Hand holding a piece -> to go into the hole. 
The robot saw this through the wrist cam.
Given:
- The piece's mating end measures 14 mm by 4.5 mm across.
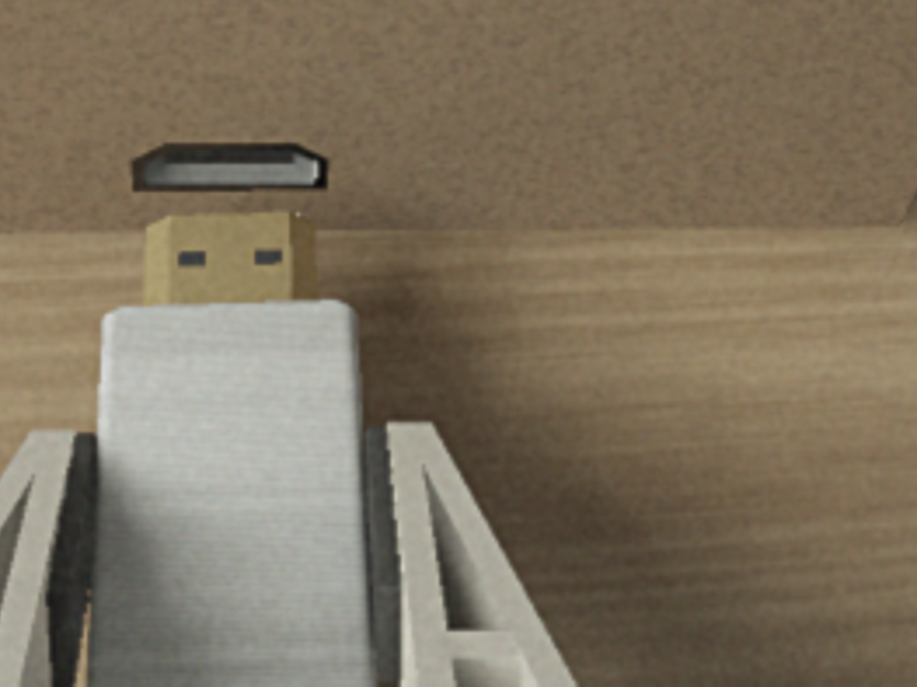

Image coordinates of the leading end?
(230, 225)
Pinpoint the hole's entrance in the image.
(230, 167)
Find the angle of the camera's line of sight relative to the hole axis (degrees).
58
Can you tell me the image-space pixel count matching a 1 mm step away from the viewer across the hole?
6.3
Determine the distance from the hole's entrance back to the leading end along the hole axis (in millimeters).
7
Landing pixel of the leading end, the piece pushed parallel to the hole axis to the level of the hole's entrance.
(230, 158)
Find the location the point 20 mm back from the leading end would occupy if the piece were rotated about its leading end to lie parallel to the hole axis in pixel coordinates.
(229, 459)
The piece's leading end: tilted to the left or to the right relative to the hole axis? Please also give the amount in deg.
0°
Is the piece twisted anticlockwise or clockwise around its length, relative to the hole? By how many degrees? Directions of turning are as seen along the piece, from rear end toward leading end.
2° anticlockwise
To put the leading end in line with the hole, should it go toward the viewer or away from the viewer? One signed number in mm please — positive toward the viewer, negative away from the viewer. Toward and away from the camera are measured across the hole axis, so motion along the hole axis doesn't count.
-1
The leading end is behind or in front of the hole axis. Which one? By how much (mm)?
1 mm in front
